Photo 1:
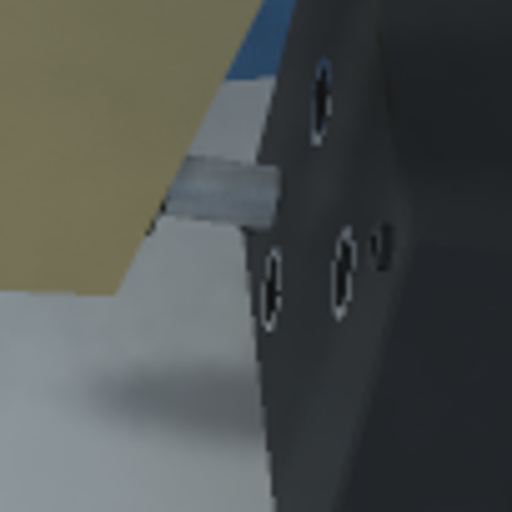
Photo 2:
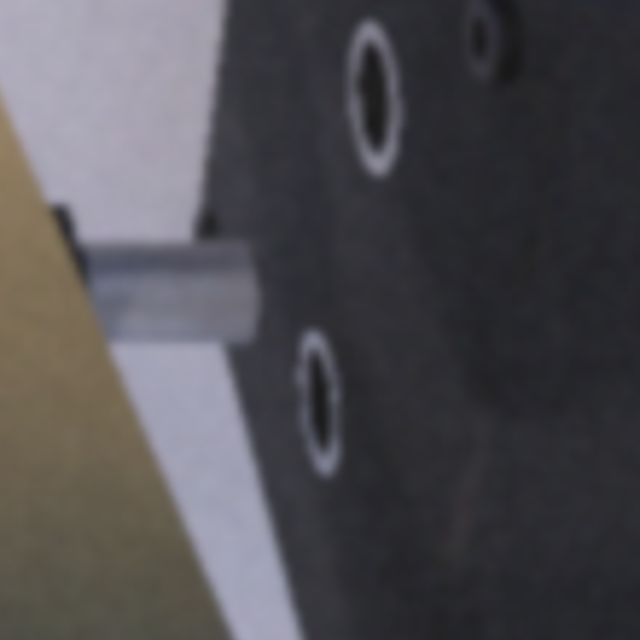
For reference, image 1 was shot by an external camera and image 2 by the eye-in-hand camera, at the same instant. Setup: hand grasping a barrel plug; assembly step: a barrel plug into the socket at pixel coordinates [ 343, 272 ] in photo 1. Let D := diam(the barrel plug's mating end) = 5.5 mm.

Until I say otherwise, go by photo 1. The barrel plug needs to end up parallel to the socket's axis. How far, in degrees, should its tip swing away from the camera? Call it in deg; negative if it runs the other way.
+1

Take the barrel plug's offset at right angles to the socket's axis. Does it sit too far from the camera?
Yes.

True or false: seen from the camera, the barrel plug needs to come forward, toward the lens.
True
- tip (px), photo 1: (281, 199)
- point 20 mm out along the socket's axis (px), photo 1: (112, 252)
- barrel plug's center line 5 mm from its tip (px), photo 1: (224, 191)
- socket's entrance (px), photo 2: (319, 401)
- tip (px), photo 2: (258, 291)
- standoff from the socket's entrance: 5 mm
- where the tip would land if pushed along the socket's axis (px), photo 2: (339, 289)
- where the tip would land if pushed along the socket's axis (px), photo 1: (334, 204)

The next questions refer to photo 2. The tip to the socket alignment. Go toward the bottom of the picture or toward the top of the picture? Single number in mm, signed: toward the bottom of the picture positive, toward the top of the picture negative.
+6
